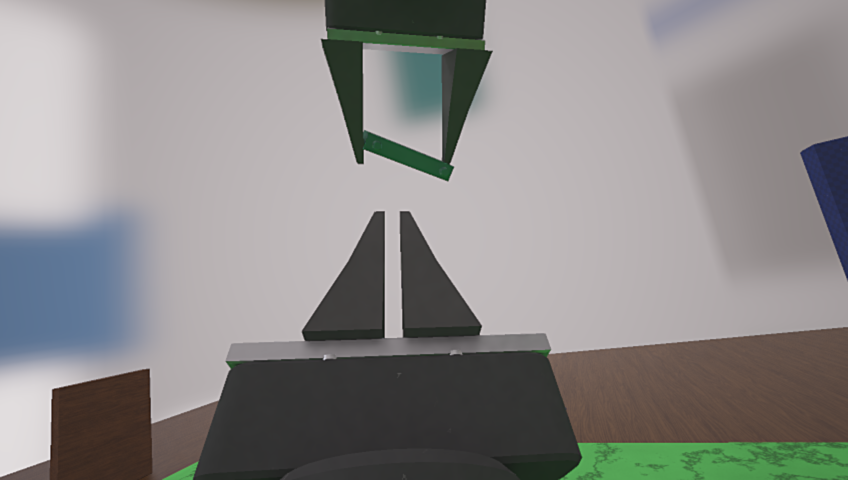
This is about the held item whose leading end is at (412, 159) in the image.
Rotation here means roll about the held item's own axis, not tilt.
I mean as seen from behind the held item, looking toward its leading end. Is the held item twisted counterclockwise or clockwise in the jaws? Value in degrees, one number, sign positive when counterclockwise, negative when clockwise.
21
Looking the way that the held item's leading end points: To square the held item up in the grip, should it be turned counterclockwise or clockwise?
clockwise
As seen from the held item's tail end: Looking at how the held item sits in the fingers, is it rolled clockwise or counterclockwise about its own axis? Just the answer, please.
counterclockwise
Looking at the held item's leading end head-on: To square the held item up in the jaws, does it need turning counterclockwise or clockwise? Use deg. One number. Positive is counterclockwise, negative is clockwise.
21
